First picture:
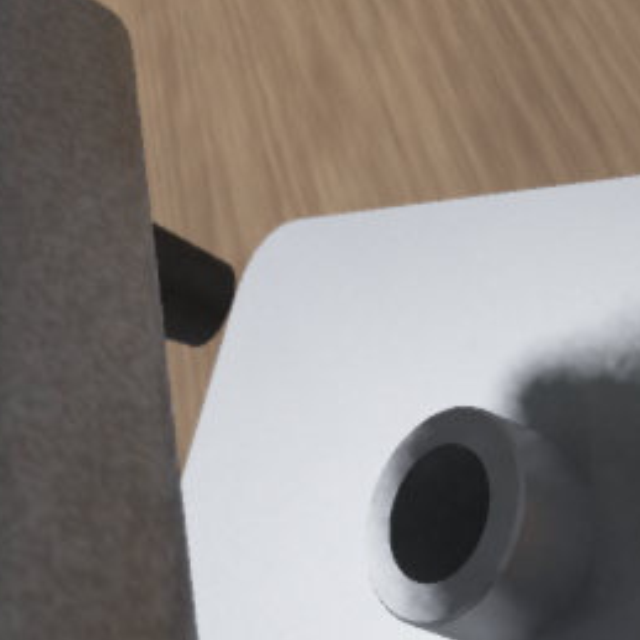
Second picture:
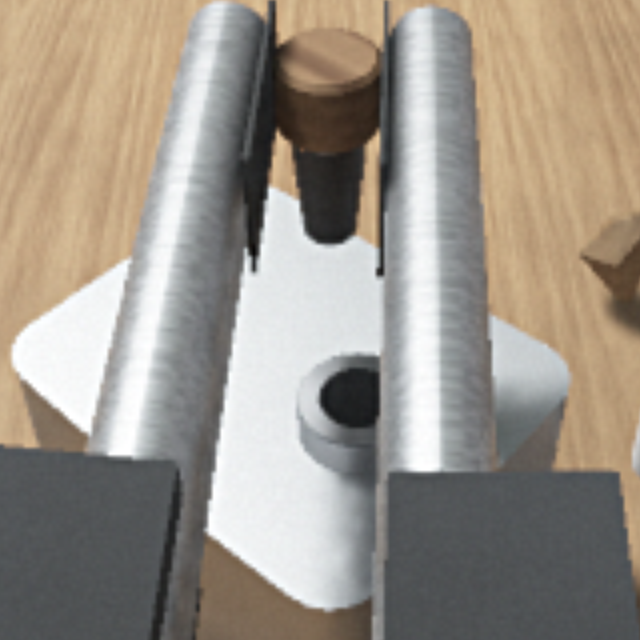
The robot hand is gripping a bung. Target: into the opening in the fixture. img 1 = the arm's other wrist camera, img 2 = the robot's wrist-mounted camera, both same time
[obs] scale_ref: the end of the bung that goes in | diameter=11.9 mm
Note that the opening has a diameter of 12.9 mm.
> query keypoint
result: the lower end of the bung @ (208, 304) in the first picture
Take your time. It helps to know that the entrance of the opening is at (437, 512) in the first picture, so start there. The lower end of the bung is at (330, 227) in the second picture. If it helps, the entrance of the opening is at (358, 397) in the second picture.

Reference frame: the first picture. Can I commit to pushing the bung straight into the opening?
No. Shift the bung 10 mm toward the bottom of the picture and 20 mm toward the viewer. Then guide it straight in.
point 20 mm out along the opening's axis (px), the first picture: (255, 441)
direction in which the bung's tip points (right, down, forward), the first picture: [0.87, 0.37, 0.34]
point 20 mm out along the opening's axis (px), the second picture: (358, 316)
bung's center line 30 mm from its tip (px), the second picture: (328, 83)
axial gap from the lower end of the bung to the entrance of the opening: 18 mm
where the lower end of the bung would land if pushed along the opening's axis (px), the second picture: (331, 301)
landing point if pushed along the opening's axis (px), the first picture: (356, 366)
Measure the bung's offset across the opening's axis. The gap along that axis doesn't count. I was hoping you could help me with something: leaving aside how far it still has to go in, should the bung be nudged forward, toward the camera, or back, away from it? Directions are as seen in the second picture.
forward
